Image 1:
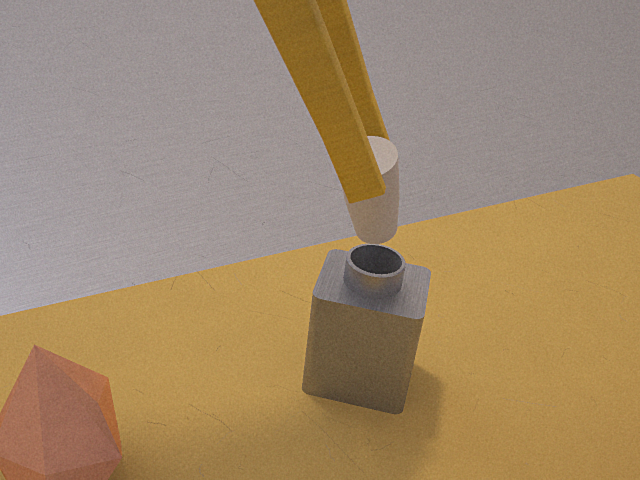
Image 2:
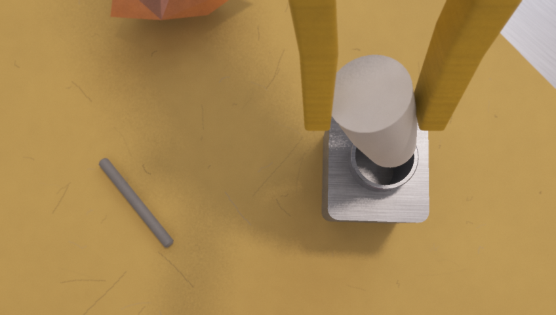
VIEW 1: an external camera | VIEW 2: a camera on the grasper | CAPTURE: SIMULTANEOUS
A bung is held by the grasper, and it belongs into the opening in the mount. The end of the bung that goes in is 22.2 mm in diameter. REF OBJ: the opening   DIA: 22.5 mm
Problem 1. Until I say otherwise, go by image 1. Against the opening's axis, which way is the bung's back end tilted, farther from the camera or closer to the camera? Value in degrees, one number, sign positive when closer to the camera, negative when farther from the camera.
18
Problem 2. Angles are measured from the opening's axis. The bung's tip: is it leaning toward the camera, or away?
away
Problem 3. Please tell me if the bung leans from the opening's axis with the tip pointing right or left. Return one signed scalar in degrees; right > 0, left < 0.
11
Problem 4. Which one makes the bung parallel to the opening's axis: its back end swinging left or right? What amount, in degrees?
right, 11°
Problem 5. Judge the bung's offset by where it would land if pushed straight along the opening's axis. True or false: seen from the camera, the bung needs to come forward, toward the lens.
False
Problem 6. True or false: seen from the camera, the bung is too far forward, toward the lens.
True
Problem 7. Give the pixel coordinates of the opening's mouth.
(376, 259)
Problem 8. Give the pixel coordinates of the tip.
(376, 228)
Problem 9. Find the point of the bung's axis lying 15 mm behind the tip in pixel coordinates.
(373, 203)
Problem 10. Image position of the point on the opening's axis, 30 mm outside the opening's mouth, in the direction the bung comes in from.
(386, 198)
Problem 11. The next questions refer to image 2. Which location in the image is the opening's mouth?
(384, 156)
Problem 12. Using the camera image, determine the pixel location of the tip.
(390, 143)
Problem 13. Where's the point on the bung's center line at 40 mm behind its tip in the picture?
(368, 93)
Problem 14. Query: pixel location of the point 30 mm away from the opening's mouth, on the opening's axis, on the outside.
(401, 142)
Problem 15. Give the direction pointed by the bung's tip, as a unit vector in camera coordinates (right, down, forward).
[0.36, 0.32, 0.88]
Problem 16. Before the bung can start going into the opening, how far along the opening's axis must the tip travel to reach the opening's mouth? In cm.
1.56 cm
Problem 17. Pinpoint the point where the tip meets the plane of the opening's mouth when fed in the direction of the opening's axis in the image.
(382, 150)
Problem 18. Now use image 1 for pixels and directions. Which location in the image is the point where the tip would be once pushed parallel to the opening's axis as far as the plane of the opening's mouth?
(371, 259)
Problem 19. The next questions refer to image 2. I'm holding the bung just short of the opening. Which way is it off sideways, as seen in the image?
Left.
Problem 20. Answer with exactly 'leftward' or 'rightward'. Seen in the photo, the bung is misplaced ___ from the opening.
leftward
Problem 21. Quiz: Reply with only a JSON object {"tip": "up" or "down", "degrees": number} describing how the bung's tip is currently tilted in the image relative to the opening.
{"tip": "down", "degrees": 11}
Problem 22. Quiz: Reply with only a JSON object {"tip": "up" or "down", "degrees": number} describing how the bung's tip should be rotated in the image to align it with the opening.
{"tip": "up", "degrees": 11}
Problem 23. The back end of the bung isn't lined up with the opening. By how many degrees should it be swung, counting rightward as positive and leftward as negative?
+18°
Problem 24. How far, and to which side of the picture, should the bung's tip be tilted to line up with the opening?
18° to the left
